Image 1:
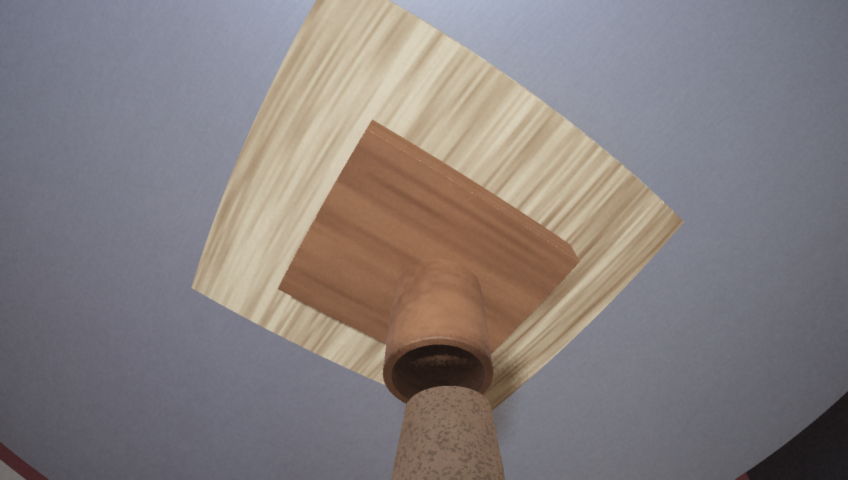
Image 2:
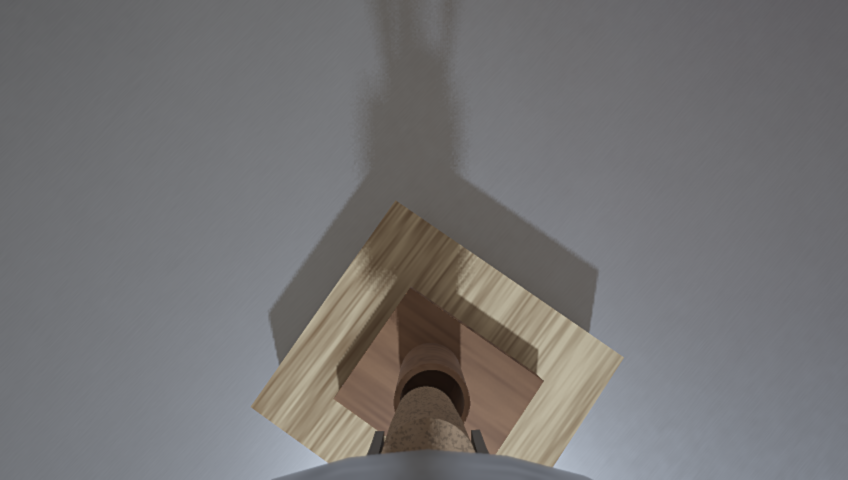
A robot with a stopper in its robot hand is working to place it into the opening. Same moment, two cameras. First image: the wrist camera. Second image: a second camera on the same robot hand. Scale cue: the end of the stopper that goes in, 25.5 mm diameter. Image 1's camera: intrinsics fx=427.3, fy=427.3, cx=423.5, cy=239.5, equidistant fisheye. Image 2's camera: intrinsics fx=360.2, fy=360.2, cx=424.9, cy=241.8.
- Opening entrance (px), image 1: (438, 377)
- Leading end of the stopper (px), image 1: (448, 412)
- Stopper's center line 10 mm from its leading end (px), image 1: (448, 444)
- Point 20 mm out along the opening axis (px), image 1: (438, 436)
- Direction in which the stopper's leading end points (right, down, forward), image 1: [0.04, -0.52, 0.85]
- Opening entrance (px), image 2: (432, 402)
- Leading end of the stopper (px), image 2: (425, 417)
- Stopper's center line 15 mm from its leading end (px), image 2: (426, 435)
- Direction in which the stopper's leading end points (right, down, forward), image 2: [-0.02, 0.09, 1.00]
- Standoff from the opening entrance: 12.8 mm
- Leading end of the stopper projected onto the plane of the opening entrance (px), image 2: (425, 404)
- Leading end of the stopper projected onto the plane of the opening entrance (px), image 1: (447, 376)
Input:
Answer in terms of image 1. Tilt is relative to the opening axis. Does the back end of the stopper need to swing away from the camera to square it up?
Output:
No
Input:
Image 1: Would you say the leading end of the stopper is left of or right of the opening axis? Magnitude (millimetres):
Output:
Right, 2.5 mm
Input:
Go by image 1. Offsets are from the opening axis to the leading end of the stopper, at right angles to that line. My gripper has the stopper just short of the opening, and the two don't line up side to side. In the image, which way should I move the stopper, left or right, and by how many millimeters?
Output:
Left, 2.5 mm
